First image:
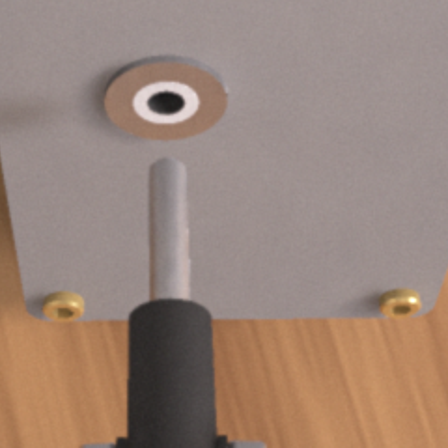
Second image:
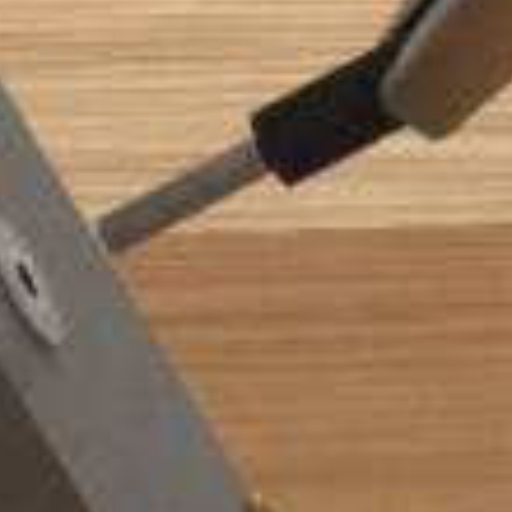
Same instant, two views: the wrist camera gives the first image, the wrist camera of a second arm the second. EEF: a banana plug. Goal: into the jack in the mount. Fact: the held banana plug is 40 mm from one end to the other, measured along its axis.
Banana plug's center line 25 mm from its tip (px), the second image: (334, 116)
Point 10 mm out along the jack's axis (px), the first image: (167, 176)
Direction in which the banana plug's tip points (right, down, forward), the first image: [-0.01, -0.71, 0.70]
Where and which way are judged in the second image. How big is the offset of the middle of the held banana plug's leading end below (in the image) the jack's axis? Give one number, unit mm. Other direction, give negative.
0.0
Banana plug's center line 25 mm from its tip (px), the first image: (171, 389)
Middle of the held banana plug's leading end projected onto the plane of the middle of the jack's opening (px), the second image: (26, 279)
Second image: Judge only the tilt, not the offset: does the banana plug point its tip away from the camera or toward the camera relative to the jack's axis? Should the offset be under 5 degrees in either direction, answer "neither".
neither
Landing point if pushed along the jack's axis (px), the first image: (166, 102)
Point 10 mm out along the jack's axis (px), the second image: (116, 232)
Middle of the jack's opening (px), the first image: (166, 103)
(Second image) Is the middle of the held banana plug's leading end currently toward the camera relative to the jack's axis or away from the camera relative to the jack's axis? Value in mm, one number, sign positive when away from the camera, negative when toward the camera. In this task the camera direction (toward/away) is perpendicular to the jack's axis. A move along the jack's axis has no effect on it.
0.0
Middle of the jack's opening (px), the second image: (26, 280)
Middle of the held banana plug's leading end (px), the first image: (167, 165)
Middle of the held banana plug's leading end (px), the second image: (104, 238)
